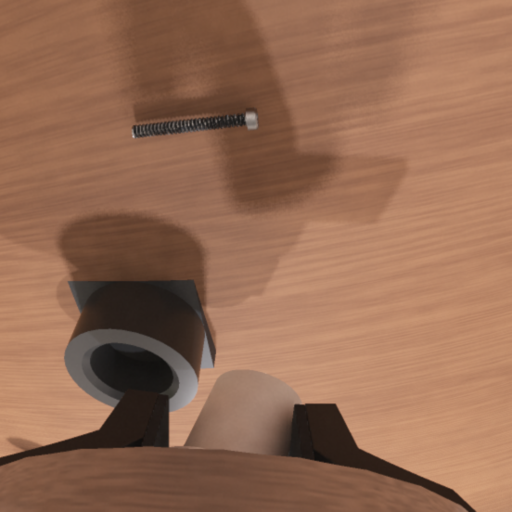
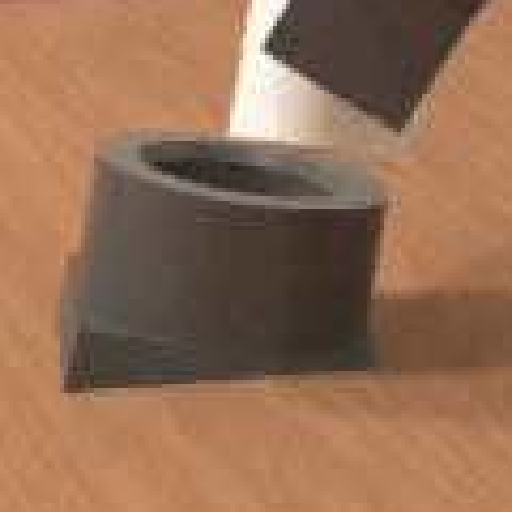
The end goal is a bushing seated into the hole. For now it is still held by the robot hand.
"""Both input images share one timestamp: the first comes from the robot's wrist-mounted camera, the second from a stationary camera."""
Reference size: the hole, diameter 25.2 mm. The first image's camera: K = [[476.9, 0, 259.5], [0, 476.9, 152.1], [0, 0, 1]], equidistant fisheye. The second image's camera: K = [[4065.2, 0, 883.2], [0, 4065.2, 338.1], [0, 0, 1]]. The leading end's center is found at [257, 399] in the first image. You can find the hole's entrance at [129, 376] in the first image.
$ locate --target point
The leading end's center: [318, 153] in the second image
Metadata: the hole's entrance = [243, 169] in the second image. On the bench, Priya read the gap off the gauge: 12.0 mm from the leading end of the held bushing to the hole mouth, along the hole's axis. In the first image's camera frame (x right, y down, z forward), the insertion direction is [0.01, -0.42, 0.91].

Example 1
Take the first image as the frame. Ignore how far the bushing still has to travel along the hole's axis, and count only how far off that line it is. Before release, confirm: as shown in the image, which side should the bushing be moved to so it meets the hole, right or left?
Left

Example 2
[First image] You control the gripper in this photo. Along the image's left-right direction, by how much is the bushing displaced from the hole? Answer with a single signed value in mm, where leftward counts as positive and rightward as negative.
-34.9 mm

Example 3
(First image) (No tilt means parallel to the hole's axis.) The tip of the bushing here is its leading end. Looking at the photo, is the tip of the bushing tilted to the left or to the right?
To the right.

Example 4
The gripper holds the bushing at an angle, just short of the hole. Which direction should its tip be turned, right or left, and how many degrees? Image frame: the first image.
Left, 16 degrees

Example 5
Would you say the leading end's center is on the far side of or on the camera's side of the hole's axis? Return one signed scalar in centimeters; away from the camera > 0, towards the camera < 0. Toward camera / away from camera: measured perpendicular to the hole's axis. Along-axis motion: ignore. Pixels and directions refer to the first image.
-1.54

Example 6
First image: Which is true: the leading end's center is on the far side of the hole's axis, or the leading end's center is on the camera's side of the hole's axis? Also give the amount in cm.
camera's side, 1.54 cm
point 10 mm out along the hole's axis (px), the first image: [122, 403]
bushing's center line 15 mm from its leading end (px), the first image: [238, 446]
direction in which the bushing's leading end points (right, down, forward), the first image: [0.29, -0.39, 0.88]
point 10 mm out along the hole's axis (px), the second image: [254, 98]
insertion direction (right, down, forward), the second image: [-0.19, 0.95, 0.23]
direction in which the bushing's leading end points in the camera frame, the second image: [-0.16, 0.99, -0.04]
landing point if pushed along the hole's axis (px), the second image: [304, 243]
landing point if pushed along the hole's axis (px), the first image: [258, 364]

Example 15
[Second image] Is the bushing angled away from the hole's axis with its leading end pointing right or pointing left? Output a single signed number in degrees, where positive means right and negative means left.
-1

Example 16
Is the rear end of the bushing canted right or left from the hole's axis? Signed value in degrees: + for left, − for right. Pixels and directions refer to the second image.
-1
